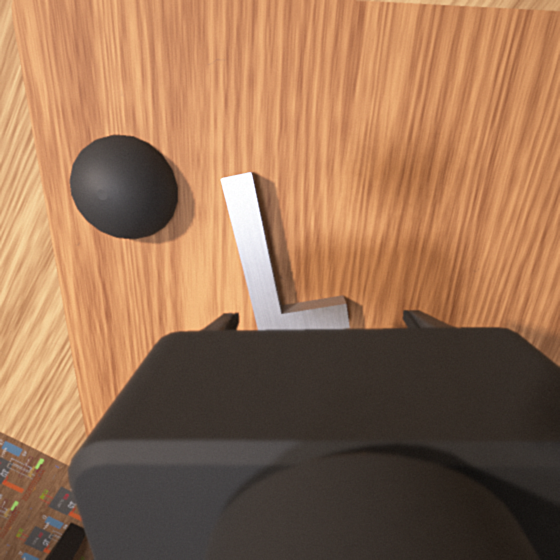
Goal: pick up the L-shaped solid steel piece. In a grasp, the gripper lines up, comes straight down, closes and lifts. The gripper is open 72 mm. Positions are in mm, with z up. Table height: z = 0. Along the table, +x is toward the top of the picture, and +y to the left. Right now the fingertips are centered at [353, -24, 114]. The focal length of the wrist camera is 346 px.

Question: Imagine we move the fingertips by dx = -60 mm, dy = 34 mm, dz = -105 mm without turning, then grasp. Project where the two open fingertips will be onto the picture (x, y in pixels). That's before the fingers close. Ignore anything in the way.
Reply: [219, 325] and [310, 324]

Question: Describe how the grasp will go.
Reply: A finger hits the L-shaped solid steel piece on the way in.

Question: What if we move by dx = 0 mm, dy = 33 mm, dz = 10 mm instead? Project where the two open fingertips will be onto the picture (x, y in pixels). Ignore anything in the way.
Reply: [157, 326] and [328, 324]

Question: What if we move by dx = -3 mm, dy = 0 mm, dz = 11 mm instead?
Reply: [235, 335] and [409, 333]
